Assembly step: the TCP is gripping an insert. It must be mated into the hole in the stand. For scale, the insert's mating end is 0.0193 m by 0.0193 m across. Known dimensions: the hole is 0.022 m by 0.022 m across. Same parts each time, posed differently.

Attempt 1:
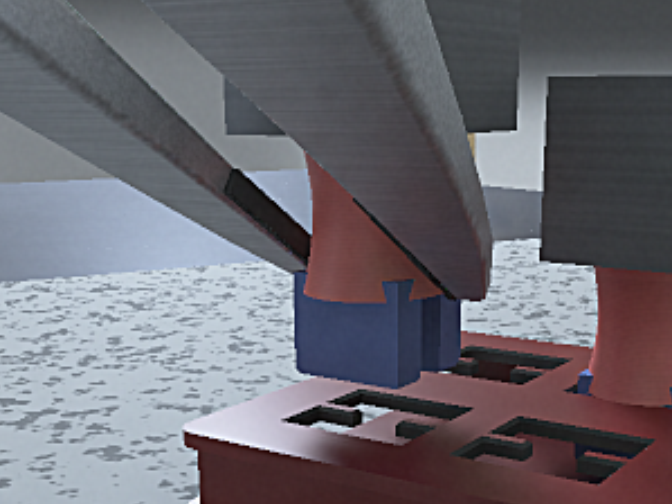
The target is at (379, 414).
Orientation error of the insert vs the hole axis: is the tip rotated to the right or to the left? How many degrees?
0°

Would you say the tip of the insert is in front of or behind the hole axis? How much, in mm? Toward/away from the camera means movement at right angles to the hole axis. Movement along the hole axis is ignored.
0.0 mm

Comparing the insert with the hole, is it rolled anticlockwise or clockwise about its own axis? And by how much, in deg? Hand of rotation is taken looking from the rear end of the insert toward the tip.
0°

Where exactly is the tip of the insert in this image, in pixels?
(379, 369)

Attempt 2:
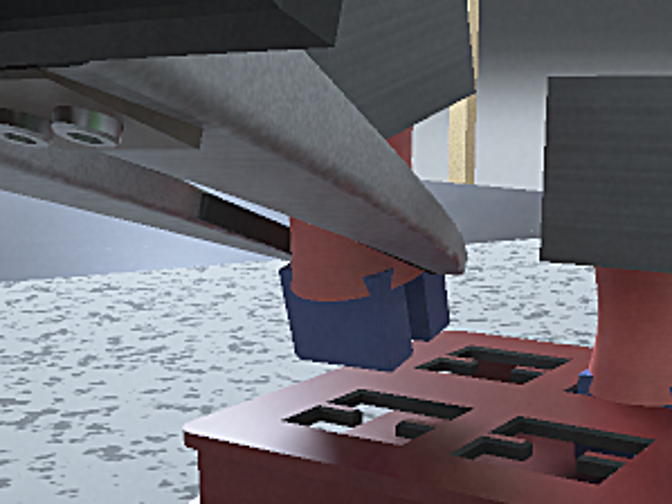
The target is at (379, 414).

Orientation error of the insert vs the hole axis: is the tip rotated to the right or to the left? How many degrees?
8° right

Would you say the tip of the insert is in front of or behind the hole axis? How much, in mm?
9.6 mm behind

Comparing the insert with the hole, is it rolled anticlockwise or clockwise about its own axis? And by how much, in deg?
0°

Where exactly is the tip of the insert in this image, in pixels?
(374, 343)

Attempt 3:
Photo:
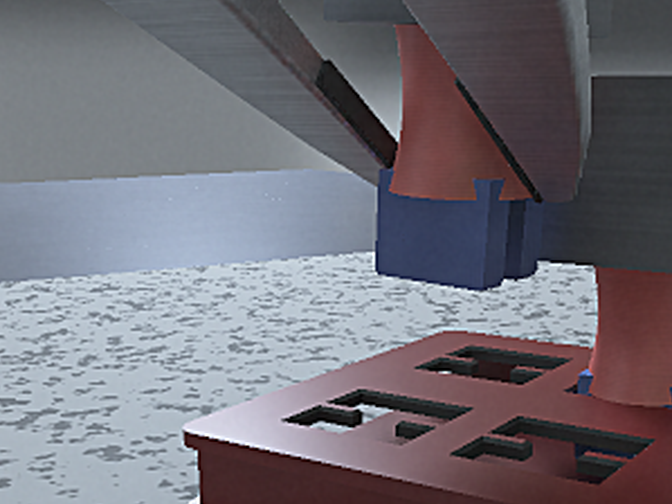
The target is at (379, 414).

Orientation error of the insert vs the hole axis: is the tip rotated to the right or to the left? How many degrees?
3° left

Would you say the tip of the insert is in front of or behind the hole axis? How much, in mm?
3.6 mm behind

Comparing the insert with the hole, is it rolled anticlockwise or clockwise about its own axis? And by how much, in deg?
0°

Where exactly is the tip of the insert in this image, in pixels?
(457, 275)

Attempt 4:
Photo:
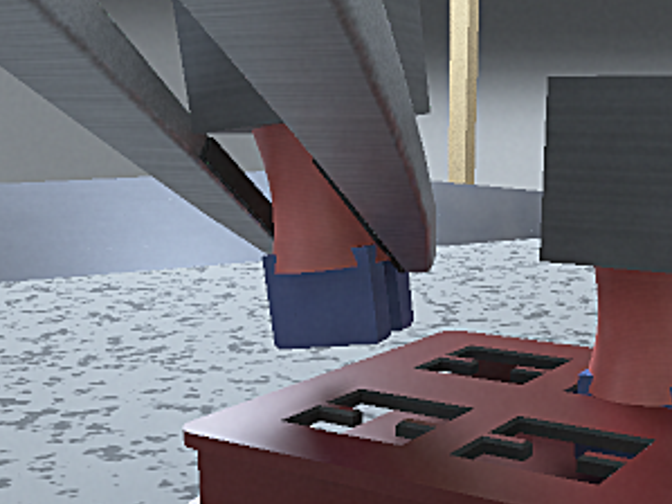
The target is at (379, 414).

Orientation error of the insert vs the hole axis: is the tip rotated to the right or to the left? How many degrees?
6° right

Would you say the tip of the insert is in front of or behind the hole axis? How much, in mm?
18.3 mm behind

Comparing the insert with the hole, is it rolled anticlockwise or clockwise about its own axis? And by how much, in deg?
13° anticlockwise

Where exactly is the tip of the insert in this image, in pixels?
(346, 337)

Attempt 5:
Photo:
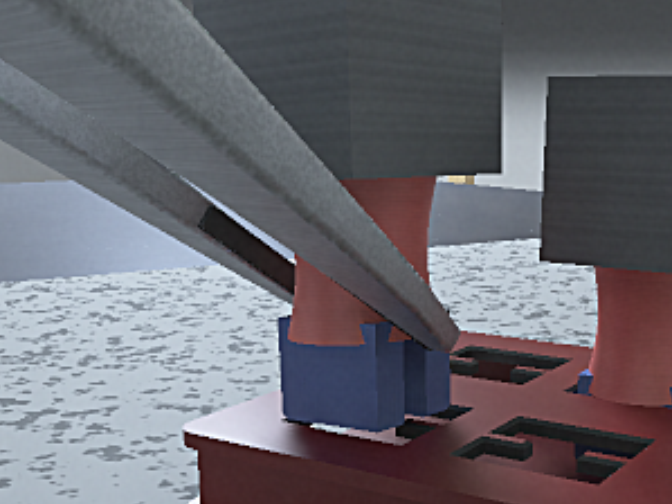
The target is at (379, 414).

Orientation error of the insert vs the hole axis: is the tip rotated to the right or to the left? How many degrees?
2° right

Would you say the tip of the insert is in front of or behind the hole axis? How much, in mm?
3.4 mm in front

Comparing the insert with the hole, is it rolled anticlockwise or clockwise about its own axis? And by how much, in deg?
4° clockwise

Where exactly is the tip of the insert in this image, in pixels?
(367, 414)

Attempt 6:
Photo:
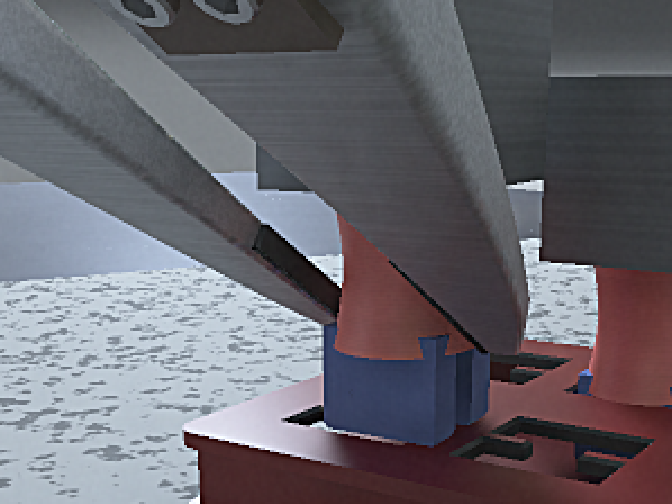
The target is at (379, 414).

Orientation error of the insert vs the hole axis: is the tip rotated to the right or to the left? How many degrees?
0°

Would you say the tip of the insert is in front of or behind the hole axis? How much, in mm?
5.9 mm in front

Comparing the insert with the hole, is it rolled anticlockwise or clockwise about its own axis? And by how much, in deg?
3° anticlockwise

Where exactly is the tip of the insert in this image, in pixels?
(408, 421)

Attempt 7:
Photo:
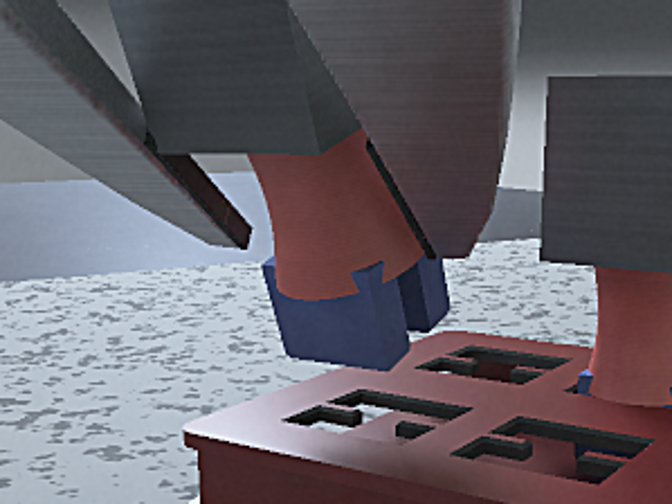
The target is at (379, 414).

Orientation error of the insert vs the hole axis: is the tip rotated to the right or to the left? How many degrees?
11° right

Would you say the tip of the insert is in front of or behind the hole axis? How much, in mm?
2.4 mm in front

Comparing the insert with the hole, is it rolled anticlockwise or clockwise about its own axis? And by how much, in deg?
1° clockwise

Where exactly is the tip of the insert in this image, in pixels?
(370, 336)

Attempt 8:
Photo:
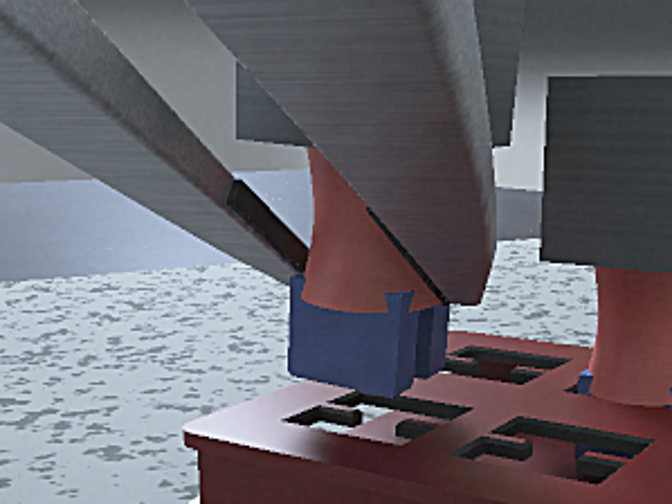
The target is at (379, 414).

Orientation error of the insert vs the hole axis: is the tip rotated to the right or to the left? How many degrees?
4° left

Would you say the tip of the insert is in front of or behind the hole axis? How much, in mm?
2.6 mm behind

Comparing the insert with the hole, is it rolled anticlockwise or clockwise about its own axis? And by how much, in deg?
6° anticlockwise

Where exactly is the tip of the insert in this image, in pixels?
(367, 373)
